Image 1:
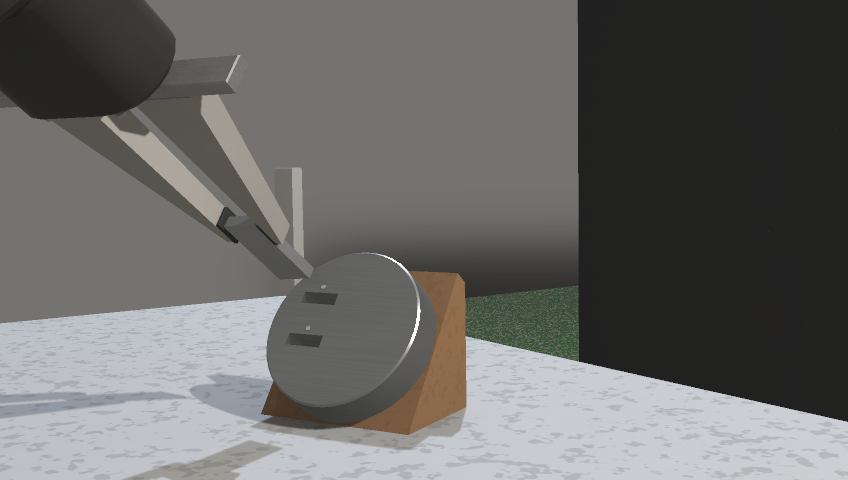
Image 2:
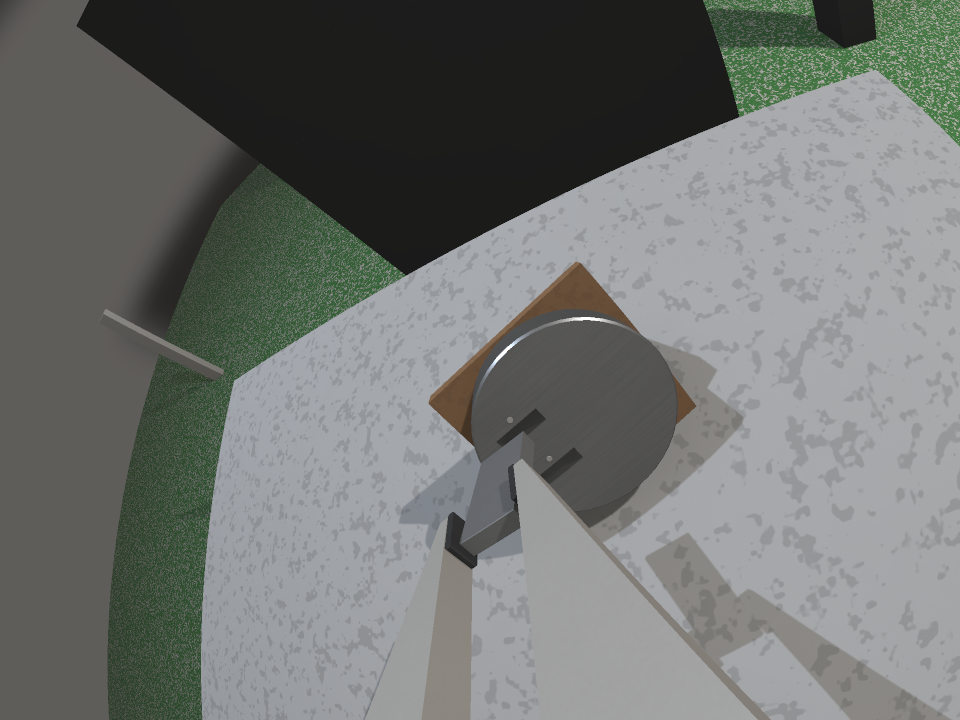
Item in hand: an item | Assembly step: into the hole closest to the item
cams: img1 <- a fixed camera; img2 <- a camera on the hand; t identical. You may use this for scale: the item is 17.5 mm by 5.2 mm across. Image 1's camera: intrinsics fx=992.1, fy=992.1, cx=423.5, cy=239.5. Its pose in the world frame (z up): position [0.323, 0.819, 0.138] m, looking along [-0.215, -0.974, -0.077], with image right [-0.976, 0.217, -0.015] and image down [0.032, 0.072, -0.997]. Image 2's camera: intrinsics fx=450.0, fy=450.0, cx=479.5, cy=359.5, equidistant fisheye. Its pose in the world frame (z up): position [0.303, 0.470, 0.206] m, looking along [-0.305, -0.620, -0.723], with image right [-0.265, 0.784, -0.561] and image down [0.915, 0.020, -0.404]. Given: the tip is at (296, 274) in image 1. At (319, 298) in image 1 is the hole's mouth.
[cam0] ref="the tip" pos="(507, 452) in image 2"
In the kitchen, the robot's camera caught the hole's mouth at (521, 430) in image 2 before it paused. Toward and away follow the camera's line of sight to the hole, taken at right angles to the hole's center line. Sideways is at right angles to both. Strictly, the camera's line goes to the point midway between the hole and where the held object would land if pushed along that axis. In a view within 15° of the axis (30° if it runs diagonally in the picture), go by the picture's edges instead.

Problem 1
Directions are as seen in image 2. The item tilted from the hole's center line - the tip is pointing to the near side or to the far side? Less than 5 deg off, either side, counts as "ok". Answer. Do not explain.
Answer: ok
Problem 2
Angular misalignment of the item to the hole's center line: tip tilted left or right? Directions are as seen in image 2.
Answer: Right
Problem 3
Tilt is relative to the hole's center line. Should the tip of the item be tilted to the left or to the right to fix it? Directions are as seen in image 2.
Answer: The tip should be tilted to the left.
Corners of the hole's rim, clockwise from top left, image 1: (305, 291), (338, 293), (334, 304), (300, 302)
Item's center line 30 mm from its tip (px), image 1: (254, 233)
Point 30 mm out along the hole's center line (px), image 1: (284, 263)
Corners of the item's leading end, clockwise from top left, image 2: (481, 462), (523, 430), (534, 442), (492, 473)
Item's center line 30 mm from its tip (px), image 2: (497, 511)
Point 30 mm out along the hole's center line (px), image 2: (529, 475)
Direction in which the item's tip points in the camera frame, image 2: [0.14, -0.31, 0.94]
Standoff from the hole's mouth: 15.0 mm
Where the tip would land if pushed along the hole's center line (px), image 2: (505, 432)
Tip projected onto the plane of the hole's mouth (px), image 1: (313, 291)
